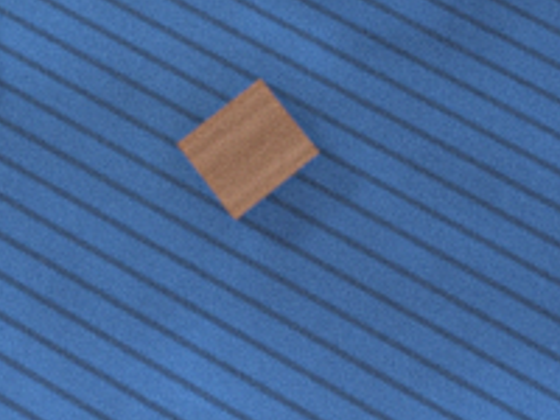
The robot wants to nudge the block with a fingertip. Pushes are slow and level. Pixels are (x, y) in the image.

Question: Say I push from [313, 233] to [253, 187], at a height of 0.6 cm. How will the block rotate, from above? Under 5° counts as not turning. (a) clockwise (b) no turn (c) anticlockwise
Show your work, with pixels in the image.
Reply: In the image, it goes mostly left.
The center of mass is at [247, 149].
The push's line passes below the center of mass.
Pushing left, below the center of mass, turns it clockwise.
Answer: a
